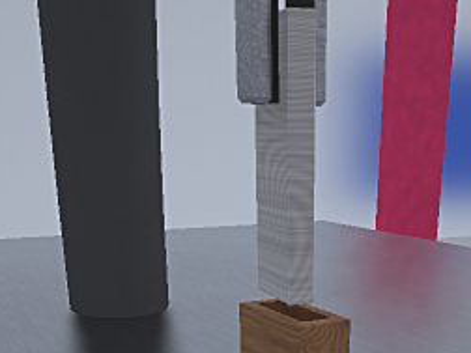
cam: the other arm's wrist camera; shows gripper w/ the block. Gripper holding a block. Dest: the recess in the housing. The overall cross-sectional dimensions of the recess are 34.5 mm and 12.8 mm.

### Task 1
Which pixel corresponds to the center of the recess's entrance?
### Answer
(292, 310)

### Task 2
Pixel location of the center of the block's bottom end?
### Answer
(284, 295)

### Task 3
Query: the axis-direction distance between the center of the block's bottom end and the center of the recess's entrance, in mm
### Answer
6

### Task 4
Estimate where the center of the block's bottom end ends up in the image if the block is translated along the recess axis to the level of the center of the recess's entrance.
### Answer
(284, 313)

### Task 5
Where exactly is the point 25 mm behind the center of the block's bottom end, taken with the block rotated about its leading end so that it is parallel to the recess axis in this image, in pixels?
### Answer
(284, 224)

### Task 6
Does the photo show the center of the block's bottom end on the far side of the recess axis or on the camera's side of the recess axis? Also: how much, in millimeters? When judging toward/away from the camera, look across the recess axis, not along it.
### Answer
Hard to tell from this view: probably between 10 mm to the camera's side and 4 mm to the far side. I'd look again from closer, or from another side.

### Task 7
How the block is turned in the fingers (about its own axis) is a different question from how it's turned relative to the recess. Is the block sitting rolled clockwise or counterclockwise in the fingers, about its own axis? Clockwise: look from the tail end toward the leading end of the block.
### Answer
Clockwise

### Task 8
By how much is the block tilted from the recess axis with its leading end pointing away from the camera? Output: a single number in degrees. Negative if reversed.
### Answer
0

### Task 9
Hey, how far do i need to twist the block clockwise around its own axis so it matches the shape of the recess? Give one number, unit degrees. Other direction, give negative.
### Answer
-9

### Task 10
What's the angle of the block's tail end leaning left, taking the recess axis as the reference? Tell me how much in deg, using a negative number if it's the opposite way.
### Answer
1
